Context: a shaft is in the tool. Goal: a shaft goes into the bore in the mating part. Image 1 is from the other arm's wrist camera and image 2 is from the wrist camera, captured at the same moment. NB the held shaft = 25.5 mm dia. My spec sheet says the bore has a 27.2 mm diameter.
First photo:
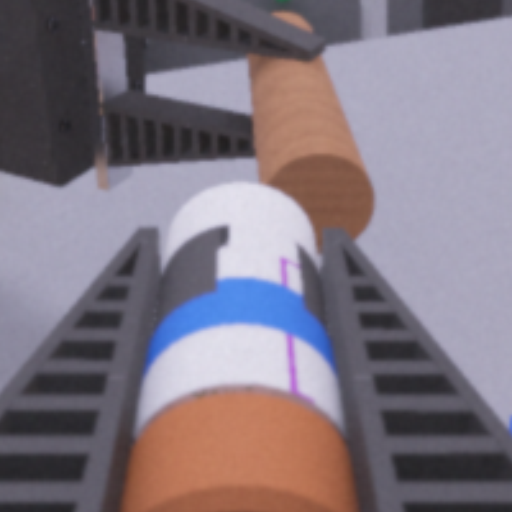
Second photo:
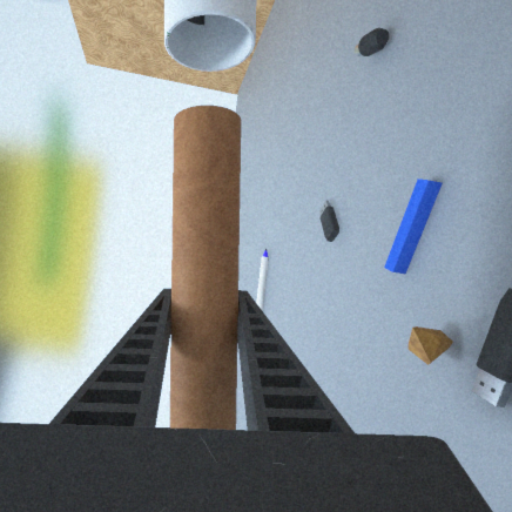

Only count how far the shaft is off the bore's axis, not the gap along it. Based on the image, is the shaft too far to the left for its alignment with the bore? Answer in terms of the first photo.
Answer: No

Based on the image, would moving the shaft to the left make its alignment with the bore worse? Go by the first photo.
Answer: No
